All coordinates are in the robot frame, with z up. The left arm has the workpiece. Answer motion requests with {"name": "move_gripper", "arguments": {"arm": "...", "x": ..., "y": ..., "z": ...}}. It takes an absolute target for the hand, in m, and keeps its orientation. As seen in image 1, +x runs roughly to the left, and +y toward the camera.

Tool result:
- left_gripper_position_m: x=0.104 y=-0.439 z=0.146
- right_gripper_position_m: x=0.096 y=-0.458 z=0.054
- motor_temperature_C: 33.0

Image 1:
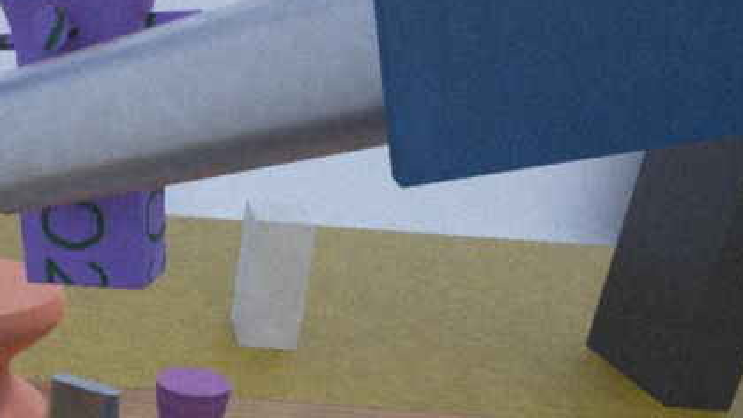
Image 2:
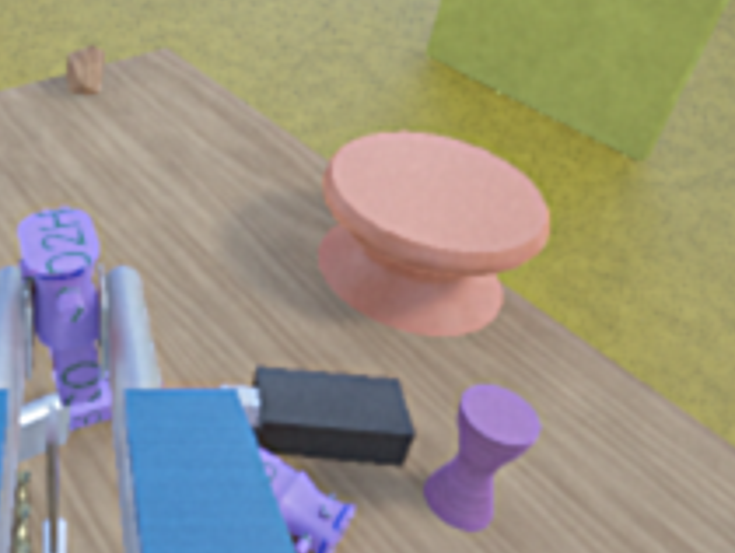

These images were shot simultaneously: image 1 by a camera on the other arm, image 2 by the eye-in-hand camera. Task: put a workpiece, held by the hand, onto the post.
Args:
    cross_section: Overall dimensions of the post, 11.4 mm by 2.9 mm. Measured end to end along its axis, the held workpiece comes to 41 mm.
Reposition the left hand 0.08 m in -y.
{"name": "move_gripper", "arguments": {"arm": "left", "x": 0.104, "y": -0.519, "z": 0.146}}

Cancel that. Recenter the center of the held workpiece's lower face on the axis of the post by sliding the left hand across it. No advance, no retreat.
{"name": "move_gripper", "arguments": {"arm": "left", "x": 0.104, "y": -0.433, "z": 0.146}}
